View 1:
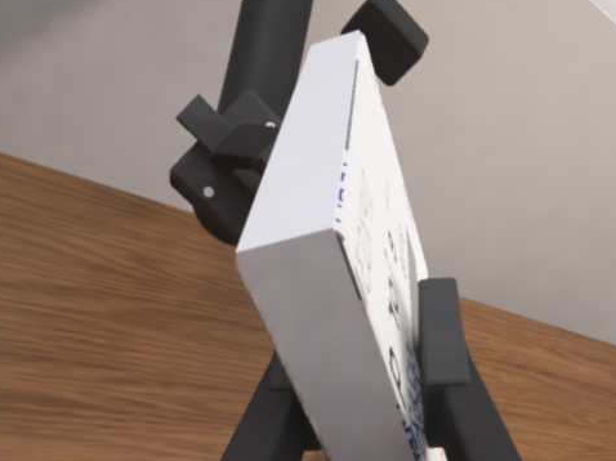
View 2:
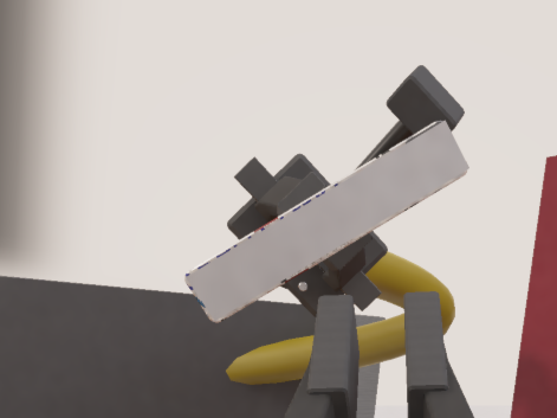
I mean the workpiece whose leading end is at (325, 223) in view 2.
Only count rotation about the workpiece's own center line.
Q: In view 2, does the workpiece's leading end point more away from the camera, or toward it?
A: Toward
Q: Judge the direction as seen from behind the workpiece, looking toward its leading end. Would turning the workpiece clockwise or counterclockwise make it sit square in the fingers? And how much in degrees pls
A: Clockwise, 13 degrees
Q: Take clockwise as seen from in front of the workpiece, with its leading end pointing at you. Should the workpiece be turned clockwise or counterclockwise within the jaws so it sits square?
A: Counterclockwise
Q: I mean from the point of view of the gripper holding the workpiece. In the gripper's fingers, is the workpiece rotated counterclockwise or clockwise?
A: Counterclockwise
